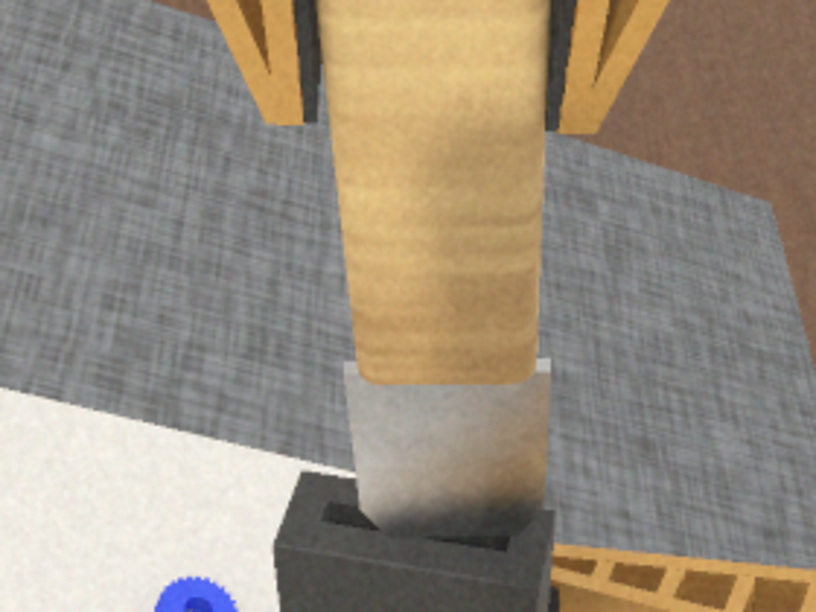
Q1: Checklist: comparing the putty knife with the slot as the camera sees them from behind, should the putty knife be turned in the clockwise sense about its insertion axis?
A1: Yes

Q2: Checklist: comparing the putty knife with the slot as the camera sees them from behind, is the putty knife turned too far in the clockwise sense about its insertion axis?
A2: No

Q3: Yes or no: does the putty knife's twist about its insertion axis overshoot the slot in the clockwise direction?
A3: No

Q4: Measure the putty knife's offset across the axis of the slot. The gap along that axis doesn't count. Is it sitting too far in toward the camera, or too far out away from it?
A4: Too far in toward the camera

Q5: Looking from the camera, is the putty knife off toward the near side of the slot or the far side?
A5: Near side

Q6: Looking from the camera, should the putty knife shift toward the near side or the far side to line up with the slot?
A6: Far side

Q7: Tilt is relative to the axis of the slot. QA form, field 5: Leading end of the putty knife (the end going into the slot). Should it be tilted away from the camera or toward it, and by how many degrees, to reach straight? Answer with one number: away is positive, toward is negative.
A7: -9°

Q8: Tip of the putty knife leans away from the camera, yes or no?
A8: Yes

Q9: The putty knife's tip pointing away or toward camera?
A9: away

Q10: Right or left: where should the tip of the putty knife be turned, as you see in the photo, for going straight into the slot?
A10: left

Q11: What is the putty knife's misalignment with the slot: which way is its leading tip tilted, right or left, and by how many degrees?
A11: Right, 2 degrees

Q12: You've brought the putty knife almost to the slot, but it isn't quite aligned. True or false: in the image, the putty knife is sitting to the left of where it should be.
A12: False

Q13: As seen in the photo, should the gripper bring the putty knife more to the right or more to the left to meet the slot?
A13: It should bring it more to the left.

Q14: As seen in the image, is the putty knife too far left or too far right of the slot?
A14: Too far right
